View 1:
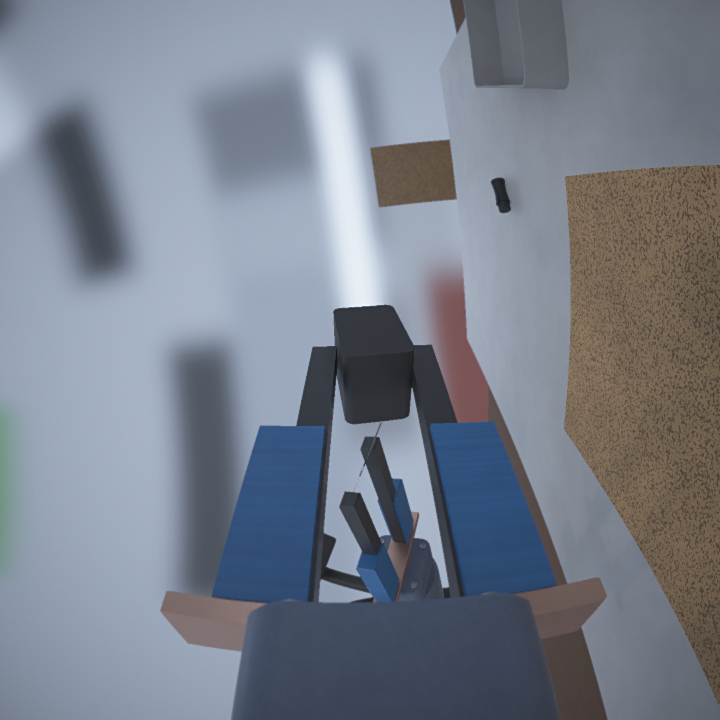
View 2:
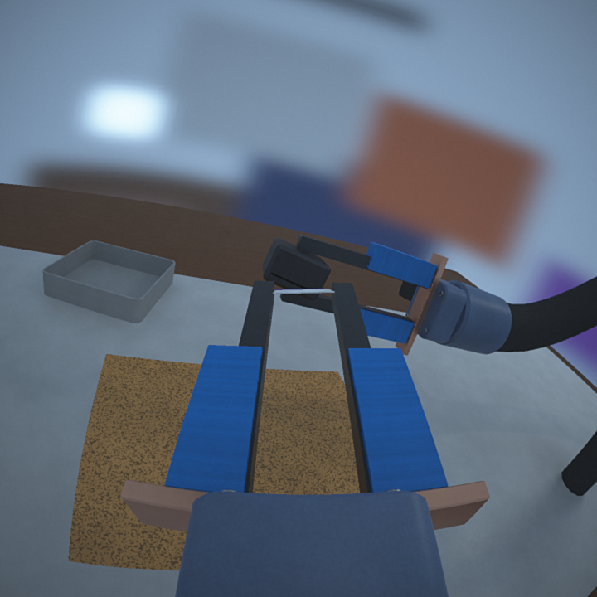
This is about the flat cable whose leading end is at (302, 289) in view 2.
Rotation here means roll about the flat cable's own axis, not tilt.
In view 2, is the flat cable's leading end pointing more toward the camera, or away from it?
Away
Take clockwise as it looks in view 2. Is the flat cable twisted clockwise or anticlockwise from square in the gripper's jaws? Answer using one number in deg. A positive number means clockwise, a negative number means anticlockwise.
-2
